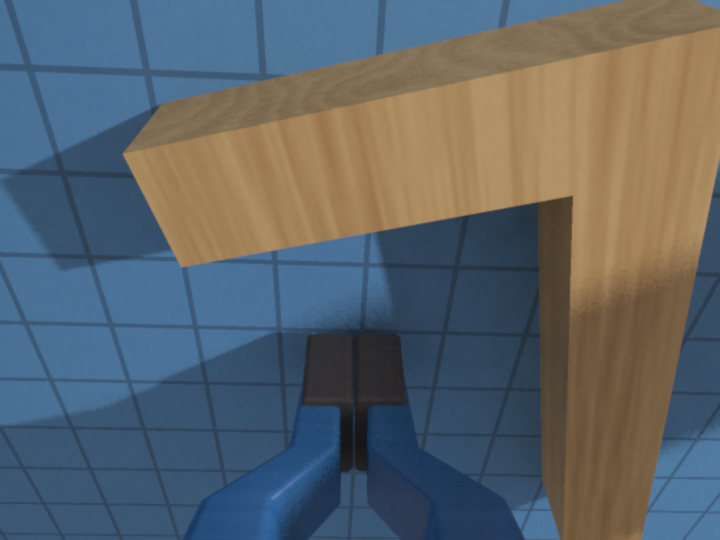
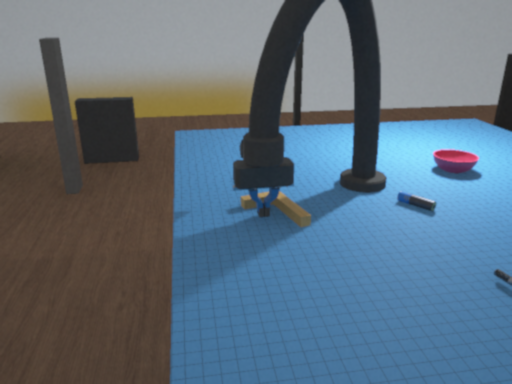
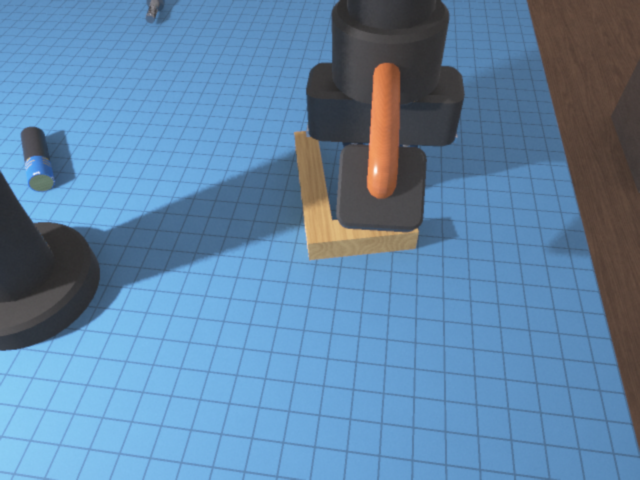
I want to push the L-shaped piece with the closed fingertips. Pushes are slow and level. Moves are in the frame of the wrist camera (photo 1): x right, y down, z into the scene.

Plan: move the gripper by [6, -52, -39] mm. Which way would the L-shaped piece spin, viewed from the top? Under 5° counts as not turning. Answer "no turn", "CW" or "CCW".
CW
